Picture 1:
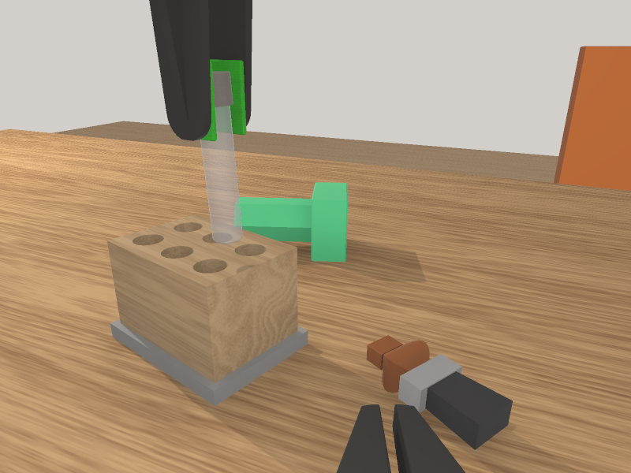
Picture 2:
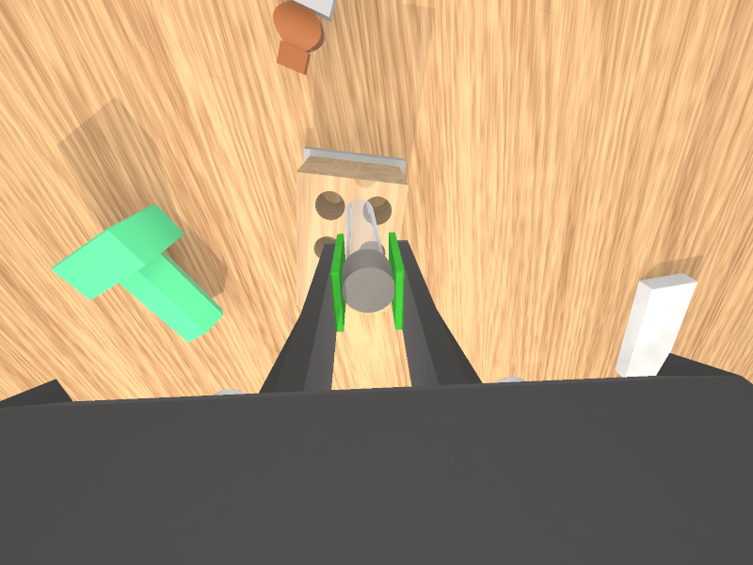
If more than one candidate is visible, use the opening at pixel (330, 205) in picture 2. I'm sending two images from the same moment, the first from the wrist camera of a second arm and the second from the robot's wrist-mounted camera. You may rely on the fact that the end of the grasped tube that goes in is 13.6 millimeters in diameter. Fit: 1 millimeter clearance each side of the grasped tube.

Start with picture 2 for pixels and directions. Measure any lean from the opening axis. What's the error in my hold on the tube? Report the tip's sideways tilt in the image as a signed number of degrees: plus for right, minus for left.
-3°

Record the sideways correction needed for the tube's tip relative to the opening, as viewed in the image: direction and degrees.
Right, 3°

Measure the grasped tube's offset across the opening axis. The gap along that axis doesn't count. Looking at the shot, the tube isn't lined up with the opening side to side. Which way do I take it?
Left

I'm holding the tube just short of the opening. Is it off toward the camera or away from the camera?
It's off toward the camera.
